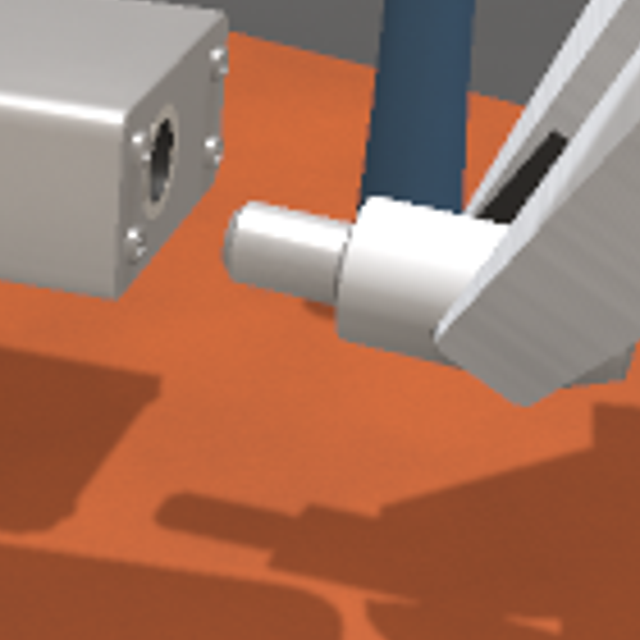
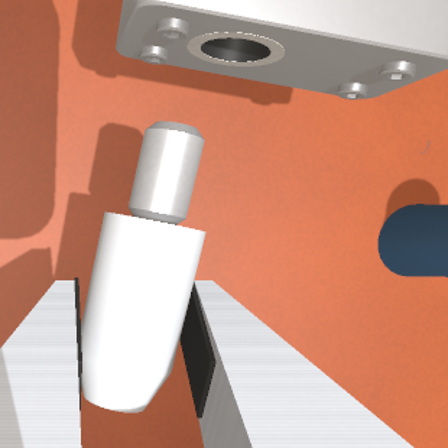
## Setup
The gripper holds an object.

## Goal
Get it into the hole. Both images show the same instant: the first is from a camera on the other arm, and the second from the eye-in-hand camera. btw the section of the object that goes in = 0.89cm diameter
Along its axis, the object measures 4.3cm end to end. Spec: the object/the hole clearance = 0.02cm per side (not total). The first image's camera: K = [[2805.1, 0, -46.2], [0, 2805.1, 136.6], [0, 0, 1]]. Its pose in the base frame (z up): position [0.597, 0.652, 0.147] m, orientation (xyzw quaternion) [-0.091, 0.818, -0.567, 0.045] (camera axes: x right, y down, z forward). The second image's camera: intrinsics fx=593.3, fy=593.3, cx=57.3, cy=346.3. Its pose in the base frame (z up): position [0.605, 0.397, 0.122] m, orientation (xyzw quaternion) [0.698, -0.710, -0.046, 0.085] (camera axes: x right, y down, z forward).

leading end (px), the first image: (231, 238)
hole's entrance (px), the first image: (160, 161)
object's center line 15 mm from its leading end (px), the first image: (367, 270)
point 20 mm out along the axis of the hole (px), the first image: (340, 190)
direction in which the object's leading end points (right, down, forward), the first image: [-0.92, -0.21, 0.34]
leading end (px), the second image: (176, 126)
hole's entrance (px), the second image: (235, 50)
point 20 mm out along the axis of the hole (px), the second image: (206, 200)
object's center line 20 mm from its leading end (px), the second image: (146, 260)
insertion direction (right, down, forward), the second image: [0.15, -0.97, -0.17]
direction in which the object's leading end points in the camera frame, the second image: [0.19, -0.96, -0.22]
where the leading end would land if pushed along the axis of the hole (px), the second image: (189, 56)
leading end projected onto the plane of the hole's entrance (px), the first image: (144, 223)
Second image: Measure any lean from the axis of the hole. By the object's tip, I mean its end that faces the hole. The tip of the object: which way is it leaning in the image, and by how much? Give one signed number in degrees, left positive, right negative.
-3°
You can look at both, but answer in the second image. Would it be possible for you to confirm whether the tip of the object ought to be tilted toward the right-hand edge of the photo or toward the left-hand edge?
It ought to be tilted toward the left-hand edge.
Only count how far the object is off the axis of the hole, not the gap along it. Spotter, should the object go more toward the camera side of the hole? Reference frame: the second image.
Yes
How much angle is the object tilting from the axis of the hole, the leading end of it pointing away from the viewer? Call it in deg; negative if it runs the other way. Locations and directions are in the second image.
-2
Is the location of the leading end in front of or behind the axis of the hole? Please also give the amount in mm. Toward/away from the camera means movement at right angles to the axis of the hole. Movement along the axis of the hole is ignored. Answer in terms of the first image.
2 mm in front
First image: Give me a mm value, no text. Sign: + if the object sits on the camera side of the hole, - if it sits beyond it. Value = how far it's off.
2
